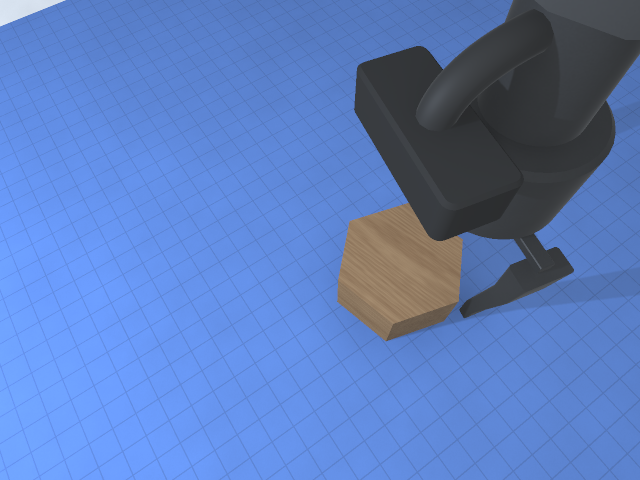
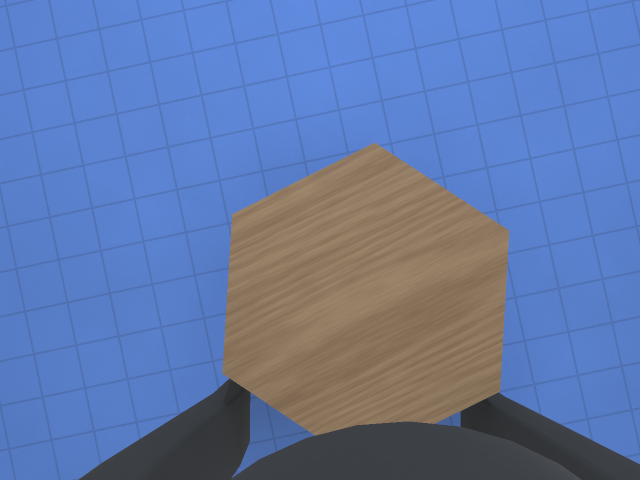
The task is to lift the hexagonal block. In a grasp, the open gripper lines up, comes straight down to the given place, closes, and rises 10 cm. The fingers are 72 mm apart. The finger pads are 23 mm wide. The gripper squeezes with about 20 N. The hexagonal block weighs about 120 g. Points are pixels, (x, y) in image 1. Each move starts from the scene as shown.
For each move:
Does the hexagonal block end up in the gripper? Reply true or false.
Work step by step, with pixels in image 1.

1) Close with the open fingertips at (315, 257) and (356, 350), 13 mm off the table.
Way in: clear.
The fingers overlap it by 28 mm from their tips.
They only catch its edge, so the first finger pushes it aside.
Answer: false

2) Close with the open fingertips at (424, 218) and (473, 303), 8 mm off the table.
Way in: clear.
The fingers overlap it by 33 mm from their tips.
They meet a corner or a slope.
That's too steep for friction to hold.
Answer: false
